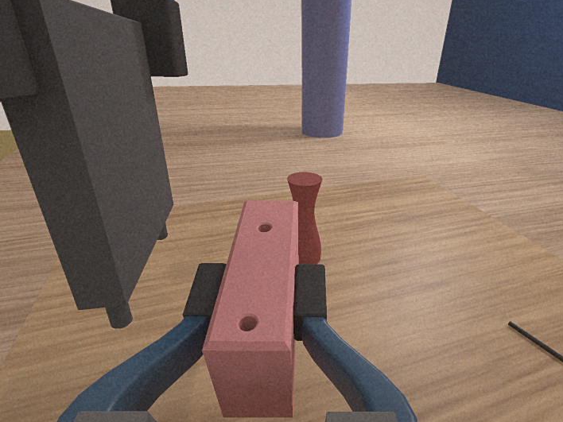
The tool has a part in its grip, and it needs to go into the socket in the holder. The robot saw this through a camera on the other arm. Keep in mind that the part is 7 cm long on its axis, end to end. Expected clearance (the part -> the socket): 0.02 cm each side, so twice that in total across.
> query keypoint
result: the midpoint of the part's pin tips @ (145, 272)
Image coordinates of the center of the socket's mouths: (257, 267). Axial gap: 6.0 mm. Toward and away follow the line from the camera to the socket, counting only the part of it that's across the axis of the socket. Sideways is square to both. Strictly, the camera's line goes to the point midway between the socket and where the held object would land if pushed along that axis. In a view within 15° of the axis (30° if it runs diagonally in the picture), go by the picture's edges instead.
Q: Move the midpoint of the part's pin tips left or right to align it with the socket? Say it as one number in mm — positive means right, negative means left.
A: 34
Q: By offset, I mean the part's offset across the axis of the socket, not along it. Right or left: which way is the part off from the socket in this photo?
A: It's off to the left.
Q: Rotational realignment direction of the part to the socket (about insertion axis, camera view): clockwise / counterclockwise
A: clockwise
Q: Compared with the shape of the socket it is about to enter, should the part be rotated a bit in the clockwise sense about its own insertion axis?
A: Yes
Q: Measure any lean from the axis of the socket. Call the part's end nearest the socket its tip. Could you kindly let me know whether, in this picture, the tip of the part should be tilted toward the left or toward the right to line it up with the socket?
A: The tip should be tilted toward the right.
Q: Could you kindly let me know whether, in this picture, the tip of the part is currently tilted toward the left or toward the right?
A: The tip is tilted toward the left.
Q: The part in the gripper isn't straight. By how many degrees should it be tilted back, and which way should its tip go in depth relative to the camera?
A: 10°, tip away from the camera
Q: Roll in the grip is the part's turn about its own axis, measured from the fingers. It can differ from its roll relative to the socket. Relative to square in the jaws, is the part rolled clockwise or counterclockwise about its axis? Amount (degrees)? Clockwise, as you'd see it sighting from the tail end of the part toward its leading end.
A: Counterclockwise, 11°
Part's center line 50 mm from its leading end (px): (104, 103)
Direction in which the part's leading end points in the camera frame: [-0.02, 0.90, 0.44]
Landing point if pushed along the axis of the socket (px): (150, 285)
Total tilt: 11°
